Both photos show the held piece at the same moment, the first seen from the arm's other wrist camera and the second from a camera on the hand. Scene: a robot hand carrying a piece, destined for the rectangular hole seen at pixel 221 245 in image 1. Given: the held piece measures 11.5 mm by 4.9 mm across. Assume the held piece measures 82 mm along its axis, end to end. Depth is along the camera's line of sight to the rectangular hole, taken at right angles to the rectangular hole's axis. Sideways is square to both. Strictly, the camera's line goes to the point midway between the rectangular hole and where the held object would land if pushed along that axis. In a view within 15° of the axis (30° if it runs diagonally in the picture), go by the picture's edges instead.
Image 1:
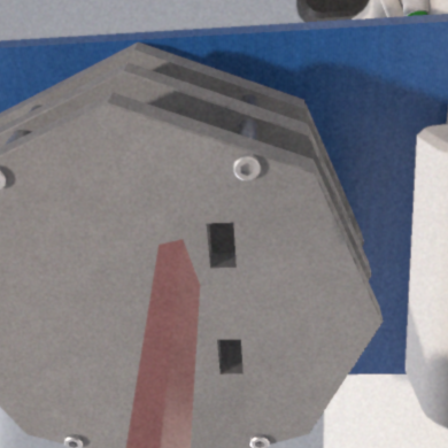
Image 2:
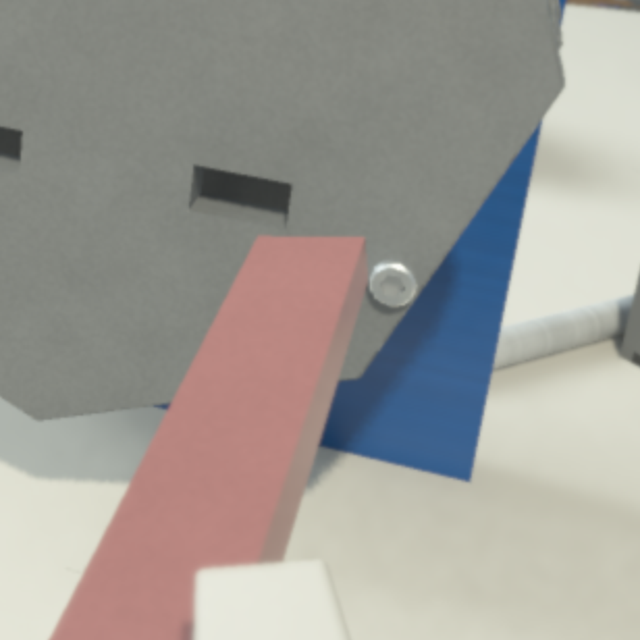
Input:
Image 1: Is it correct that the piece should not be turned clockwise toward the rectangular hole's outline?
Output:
No

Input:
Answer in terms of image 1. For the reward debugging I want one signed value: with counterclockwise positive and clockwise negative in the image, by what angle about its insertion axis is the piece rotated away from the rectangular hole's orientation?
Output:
12.1°

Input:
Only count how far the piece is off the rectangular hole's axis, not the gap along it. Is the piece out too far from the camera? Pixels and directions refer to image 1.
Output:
No

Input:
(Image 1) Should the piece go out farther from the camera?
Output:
Yes

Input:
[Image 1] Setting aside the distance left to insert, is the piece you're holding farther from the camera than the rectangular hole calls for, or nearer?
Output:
Nearer

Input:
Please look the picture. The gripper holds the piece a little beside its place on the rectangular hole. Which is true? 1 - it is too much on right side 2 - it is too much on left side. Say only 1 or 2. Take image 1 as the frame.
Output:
2

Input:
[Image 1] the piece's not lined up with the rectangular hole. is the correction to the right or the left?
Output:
to the right

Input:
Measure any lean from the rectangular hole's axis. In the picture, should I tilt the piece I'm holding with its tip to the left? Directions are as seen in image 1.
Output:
No

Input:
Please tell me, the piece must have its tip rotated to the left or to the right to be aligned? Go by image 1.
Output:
To the right.
